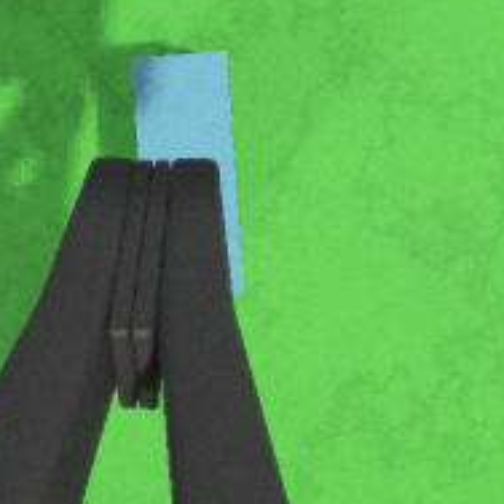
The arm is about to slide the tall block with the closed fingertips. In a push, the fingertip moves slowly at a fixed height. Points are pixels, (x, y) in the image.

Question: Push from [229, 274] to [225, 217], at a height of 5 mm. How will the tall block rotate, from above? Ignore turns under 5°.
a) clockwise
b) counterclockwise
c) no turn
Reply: c
